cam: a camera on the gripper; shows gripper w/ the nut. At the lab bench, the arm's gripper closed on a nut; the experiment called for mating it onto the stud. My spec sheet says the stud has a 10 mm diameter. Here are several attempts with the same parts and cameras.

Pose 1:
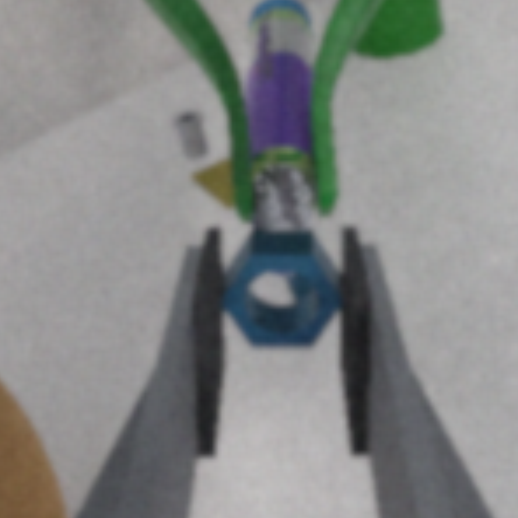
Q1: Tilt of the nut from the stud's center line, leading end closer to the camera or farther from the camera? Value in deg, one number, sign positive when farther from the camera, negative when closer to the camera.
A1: -0.1

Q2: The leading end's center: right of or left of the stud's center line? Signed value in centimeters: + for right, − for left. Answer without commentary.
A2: 0.00

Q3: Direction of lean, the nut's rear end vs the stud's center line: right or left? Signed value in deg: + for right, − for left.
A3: -0.1

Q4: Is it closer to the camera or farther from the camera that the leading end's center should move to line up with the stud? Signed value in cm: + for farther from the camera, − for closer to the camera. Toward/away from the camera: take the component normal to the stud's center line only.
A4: -0.04
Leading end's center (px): (281,274)

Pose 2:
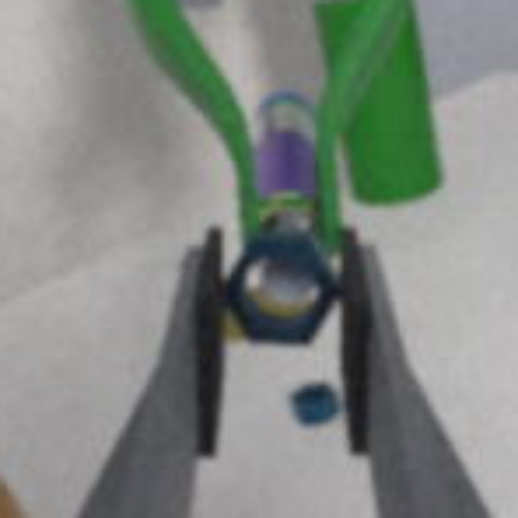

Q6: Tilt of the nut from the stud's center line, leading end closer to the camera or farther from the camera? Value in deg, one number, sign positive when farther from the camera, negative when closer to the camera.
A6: 7.7

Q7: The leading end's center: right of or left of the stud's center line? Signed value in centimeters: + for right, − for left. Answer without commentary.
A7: -0.07

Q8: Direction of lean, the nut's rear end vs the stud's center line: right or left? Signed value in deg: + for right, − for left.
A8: -3.9

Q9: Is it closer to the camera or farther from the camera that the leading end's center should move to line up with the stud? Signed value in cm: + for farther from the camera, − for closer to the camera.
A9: 0.23
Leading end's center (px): (283,280)

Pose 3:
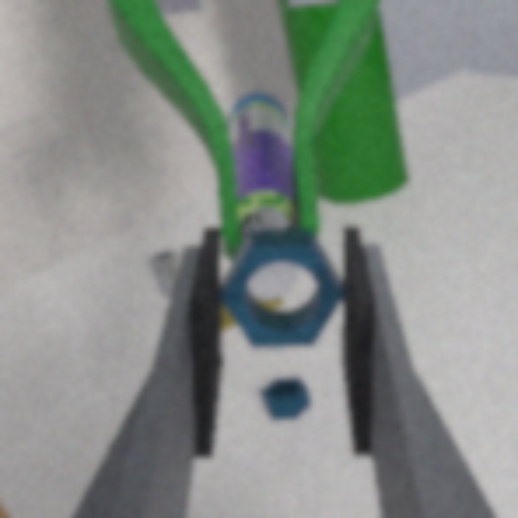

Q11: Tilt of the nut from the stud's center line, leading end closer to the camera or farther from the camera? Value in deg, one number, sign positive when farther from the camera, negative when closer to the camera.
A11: 0.3

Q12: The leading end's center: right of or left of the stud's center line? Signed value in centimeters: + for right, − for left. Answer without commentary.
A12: 0.21

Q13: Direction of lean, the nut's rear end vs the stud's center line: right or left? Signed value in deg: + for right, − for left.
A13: -1.9

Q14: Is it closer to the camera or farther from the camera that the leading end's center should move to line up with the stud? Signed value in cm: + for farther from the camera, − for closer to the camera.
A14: 0.47
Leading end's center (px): (281,277)

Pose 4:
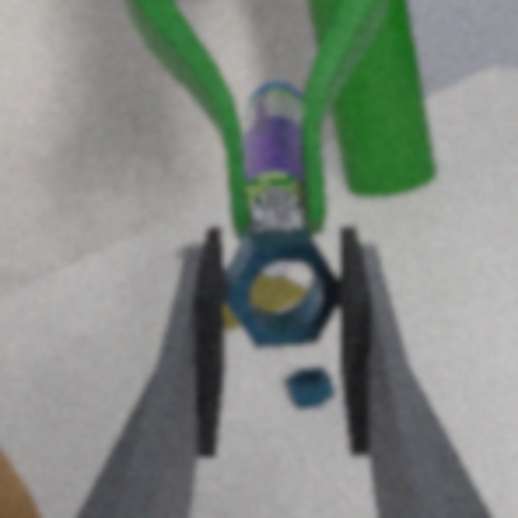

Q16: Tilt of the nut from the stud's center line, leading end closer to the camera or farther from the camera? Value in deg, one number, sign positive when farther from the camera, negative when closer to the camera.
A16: 1.1

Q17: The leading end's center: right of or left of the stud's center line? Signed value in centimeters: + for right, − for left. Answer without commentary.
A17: 0.03

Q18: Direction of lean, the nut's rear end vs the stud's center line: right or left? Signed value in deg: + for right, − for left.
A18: 10.2

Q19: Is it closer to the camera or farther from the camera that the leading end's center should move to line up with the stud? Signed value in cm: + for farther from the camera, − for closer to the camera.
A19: 0.25
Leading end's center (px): (276,278)

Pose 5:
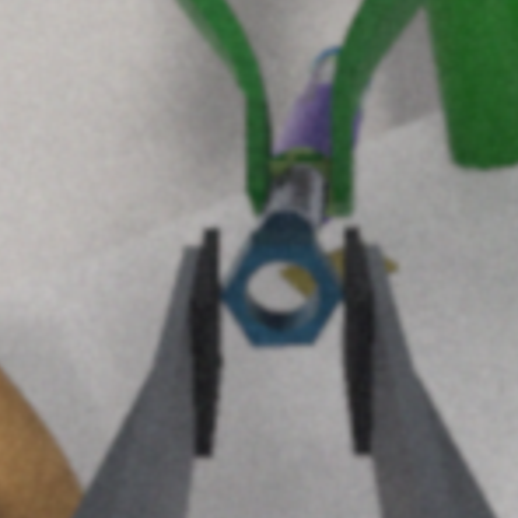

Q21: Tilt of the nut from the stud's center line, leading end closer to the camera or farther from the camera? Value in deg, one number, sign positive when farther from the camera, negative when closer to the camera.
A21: 3.9

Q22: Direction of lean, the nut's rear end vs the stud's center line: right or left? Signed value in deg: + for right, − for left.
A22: 6.1

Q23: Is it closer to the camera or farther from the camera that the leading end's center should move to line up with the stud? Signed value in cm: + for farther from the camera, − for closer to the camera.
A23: -0.59
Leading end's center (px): (281,277)

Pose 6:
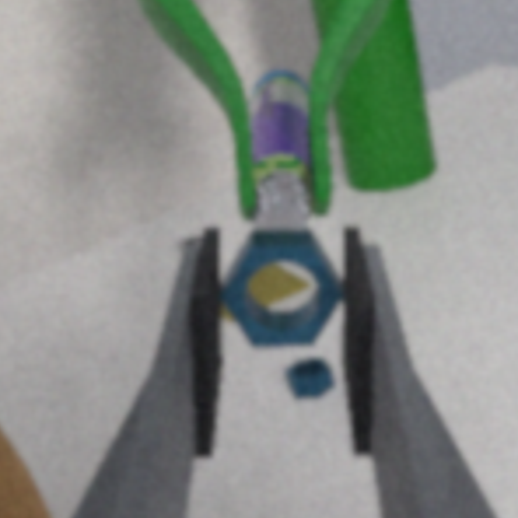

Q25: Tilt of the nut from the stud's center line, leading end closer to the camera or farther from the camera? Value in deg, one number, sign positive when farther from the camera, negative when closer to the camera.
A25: 0.0

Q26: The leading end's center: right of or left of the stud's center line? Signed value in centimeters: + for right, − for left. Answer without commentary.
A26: 0.00

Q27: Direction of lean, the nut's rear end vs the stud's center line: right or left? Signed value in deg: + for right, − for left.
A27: 0.0

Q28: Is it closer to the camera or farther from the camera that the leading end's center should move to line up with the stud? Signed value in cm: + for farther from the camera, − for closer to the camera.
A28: 0.00
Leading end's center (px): (281,277)

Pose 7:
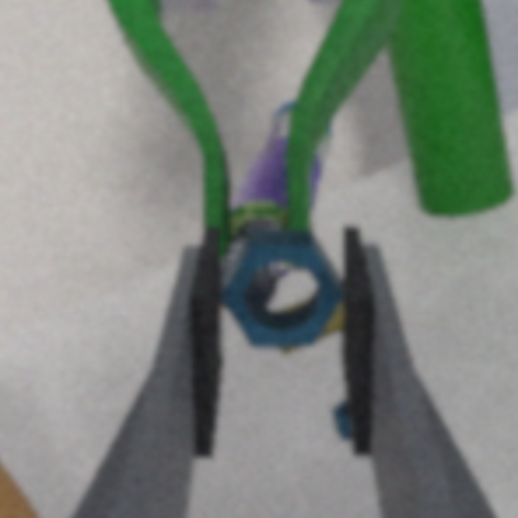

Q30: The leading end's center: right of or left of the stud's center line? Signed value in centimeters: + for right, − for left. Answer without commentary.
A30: 0.50

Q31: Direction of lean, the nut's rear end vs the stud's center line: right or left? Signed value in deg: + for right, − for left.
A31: 5.4

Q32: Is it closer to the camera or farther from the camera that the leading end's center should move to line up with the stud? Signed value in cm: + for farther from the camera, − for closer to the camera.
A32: 0.41
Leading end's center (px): (281,277)

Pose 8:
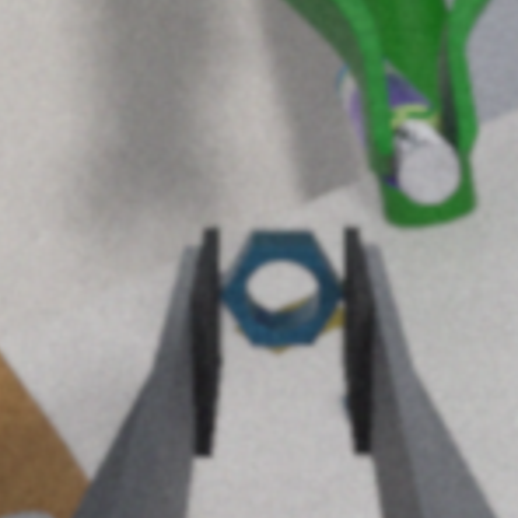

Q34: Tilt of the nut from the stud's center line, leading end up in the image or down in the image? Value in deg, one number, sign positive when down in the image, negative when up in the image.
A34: -3.9

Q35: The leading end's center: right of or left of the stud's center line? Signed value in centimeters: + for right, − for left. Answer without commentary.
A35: -2.32

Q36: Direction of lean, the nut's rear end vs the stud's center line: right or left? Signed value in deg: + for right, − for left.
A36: -0.7

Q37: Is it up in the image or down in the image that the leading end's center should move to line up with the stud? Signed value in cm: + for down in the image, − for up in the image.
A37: -1.51
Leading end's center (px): (281,277)
